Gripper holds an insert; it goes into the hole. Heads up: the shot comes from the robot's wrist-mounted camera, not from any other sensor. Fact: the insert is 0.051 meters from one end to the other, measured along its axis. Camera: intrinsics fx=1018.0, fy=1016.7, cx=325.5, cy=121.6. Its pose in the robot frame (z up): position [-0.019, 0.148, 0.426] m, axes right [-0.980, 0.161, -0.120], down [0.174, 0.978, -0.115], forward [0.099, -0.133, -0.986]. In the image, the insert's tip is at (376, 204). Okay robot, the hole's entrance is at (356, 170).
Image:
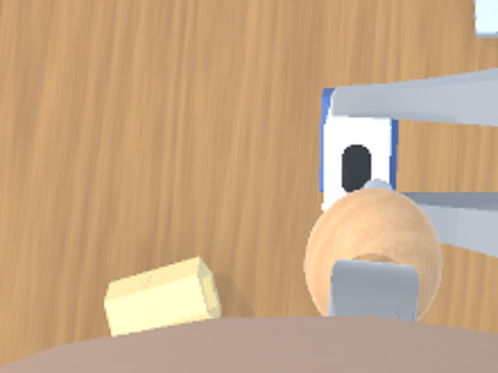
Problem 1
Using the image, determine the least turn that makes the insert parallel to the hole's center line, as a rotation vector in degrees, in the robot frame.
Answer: [4, -1, 0]

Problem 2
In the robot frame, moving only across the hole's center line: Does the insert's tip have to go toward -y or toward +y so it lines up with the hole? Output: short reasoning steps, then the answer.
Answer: Move to the right ≈ -3.3 mm, along [-0.97, 0.23, -0.08]
Move further from the camera ≈ -1.3 mm, along [0.24, 0.91, -0.34]
y: -3.3 × 0.23 + -1.3 × 0.91 = -1.9 mm
Answer: -y

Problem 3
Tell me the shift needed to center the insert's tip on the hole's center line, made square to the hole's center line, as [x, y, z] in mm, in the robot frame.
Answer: [2.9, -2.0, 0.7]

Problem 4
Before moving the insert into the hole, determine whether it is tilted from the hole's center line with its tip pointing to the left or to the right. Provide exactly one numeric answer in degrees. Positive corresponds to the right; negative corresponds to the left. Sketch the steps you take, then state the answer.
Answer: Tip at (376, 204)
30 mm back along its center line: (371, 298)
If it were straight, that would be at (374, 283)
The difference has a component of 1.7 px to the left
At about 8.47 px/mm, that's 1.7 / 8.47 = 0.2 mm
Its back end leans asin(0.2 / 30) = 0° that way
Answer: 0

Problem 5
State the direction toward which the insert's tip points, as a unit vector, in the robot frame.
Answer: [-0.02, -0.41, -0.91]

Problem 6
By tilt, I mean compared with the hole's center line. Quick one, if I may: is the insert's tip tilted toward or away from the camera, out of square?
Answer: Toward

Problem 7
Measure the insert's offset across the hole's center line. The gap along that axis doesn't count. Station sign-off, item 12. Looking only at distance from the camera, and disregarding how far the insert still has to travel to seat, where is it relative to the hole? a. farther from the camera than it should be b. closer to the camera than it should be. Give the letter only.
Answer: a

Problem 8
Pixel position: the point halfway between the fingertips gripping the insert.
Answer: (369, 343)

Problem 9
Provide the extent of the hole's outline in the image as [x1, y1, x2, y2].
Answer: [340, 144, 372, 196]

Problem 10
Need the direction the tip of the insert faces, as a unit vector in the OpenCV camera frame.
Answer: [0.07, -0.30, 0.95]

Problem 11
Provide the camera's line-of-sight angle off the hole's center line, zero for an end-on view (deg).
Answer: 16

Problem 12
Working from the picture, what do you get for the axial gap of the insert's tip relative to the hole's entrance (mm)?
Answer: 12.5

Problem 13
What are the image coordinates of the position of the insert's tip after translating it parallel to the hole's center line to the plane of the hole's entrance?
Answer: (377, 179)

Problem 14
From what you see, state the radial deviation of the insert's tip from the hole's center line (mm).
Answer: 3.6
